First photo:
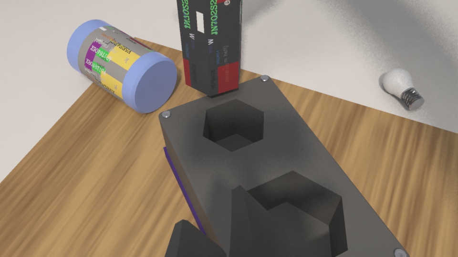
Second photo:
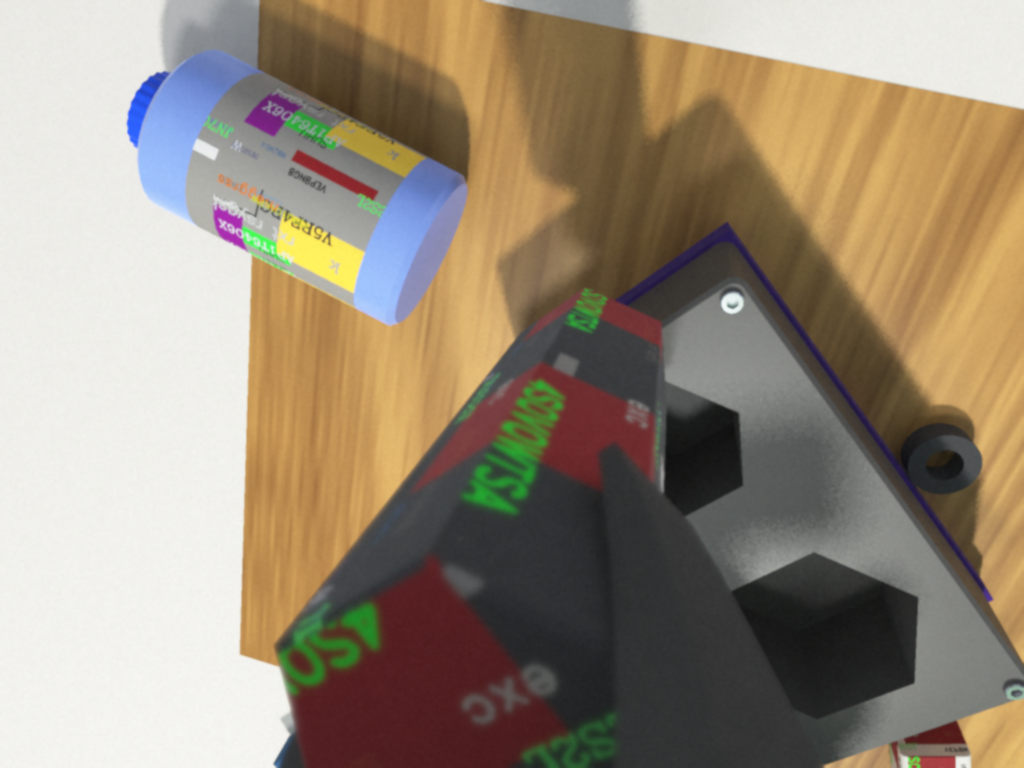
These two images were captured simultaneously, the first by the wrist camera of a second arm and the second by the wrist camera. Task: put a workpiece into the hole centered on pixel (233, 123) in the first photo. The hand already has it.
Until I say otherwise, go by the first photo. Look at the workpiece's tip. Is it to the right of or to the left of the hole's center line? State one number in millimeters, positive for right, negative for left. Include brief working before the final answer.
Tip at (213, 77), hole at (233, 123)
Gap along the axis ≈ 10.6 mm
Pushed straight in, it lands at (214, 87)
Its miss has a component of 17.9 px left
Scale that way ≈ 1.45 px/mm
Offset = 17.9 / 1.45 = 12.3 mm
Final answer: -12.3

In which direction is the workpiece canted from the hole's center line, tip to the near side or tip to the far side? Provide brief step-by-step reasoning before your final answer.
If it were straight, the workpiece would be seen about 45° from end-on
It's seen about 50° from end-on
Its tail end leans 50 - 45 = 5° to the far side, so its tip points to the near side
Final answer: Near side

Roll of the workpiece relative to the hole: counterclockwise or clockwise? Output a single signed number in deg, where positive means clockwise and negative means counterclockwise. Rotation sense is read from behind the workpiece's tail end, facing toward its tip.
1

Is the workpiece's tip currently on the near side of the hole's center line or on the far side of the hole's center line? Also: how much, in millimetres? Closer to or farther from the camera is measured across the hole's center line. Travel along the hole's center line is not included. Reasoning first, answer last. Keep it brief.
The first photo: tip at (213, 77), hole at (233, 123)
The second photo: tip at (593, 365), hole at (668, 453)
Let g be the gap along the axis, d the offset away from the first photo's camera, and s the offset to the right in the first photo
s ≈ -12.3 mm
In the first photo it looks 32.7 mm out along the axis: 0.62 g + 0.78 d + 0.03 s = 32.7
In the second photo it looks -21.7 mm out along the axis: 0.47 g - 0.86 d - 0.19 s = -21.7
Solving: g = 10.8 mm, d = 33.8 mm
Final answer: Far side, 33.8 mm

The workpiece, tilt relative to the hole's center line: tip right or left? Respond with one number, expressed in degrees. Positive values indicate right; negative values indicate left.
-1
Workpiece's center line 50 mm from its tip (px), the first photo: (211, 12)
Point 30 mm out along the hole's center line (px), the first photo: (233, 92)
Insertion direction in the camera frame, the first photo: [0.02, 0.61, 0.79]
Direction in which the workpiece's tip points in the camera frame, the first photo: [0.00, 0.68, 0.74]
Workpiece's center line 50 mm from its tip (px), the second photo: (567, 439)
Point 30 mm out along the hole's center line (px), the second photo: (666, 511)
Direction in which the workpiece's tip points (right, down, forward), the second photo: [0.21, -0.31, 0.93]
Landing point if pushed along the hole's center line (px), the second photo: (597, 351)
